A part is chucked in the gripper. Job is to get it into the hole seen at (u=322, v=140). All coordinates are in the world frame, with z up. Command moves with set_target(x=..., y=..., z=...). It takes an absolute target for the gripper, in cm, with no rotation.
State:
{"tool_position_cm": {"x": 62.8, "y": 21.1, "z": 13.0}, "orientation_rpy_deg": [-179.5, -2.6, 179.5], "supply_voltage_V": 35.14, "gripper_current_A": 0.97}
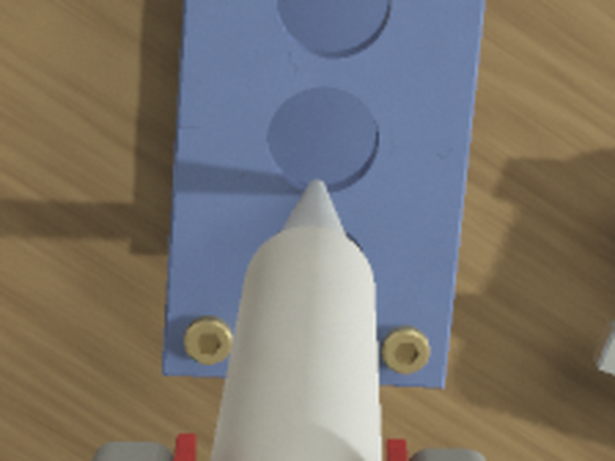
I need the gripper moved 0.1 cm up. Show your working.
Now at {"x": 62.8, "y": 21.1, "z": 13.0}
Move by {"x": 0.0, "y": 0.0, "z": 0.1}
x: 62.8 + 0.0 = 62.8
y: 21.1 + 0.0 = 21.1
z: 13.0 + 0.1 = 13.1
So: set_target(x=62.8, y=21.1, z=13.1)
